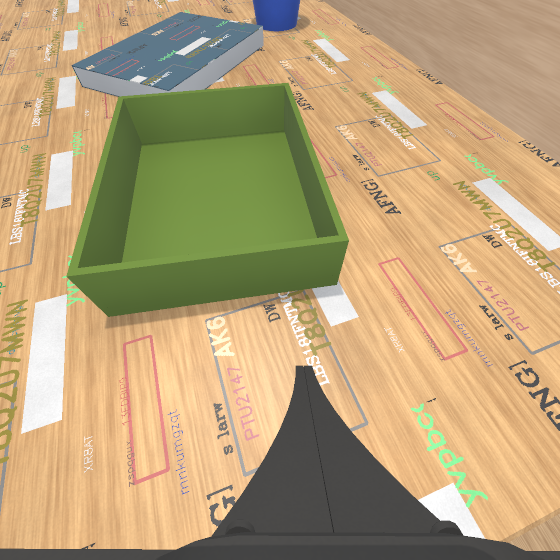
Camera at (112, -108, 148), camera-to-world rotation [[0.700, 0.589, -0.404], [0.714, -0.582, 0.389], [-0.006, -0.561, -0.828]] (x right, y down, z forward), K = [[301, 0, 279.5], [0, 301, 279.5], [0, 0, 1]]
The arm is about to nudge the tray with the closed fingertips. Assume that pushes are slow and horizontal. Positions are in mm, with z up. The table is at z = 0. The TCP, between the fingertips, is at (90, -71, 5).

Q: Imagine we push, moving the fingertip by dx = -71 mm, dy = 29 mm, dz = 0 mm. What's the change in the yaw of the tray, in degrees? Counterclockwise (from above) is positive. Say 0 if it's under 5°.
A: 0

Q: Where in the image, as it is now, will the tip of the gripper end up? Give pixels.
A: (250, 257)

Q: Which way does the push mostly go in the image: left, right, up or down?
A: up

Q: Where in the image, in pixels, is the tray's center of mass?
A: (216, 187)

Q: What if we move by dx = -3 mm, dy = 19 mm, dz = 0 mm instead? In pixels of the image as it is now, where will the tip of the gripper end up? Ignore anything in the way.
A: (324, 345)

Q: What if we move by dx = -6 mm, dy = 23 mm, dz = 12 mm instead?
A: (328, 325)
